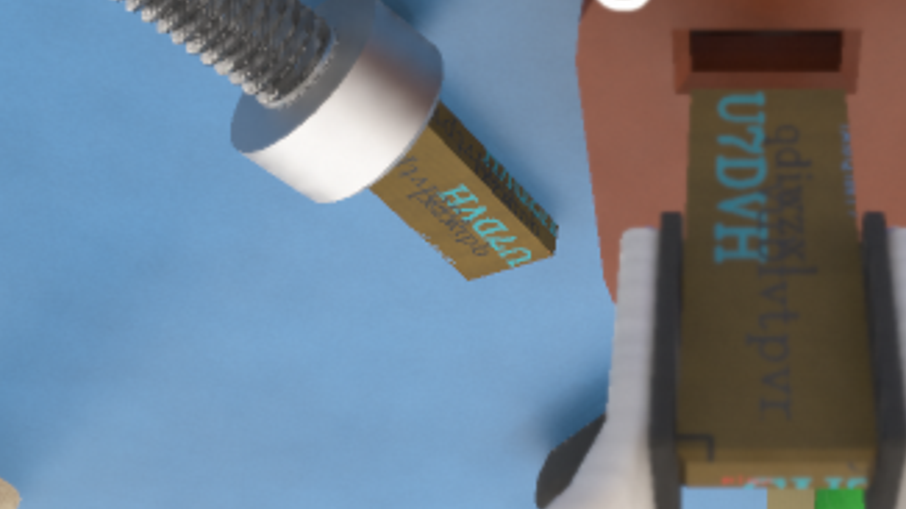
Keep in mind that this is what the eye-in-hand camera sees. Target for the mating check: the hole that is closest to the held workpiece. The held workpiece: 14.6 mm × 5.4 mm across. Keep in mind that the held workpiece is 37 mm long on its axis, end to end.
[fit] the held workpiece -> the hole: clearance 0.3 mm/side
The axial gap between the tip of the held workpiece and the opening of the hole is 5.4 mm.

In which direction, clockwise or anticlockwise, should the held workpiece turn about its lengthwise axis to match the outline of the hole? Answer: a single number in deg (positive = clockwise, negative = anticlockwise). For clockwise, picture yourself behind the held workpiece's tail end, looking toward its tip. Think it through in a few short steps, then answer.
Across its tip, its midline runs from (698, 103) to (836, 103)
Matched to the hole, that would run from (698, 103) to (836, 103)
So it's rolled about 0°
=> 0

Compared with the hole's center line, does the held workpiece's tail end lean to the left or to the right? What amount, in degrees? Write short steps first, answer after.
Tip at (767, 103)
30 mm back along its center line: (774, 390)
If it were straight, that would be at (774, 390)
The difference has a component of 0.0 px to the left
At about 12.85 px/mm, that's 0.0 / 12.85 = 0.0 mm
Its tail end leans asin(0.0 / 30) = 0° that way
=> 0 degrees

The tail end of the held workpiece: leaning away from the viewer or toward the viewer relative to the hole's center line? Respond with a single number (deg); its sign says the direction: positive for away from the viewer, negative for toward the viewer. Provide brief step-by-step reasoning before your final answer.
If it were straight, the held workpiece would be seen about 48° from end-on
It's seen about 48° from end-on
Its tail end leans 48 - 48 = 0°
=> 0

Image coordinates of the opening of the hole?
(766, 62)

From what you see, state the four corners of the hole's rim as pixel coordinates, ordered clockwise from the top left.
(688, 41), (845, 41), (841, 83), (690, 83)

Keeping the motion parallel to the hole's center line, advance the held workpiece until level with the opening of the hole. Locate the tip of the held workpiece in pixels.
(766, 62)

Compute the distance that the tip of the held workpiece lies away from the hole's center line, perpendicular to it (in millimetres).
0.0 mm

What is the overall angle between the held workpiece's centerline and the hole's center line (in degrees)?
0 degrees
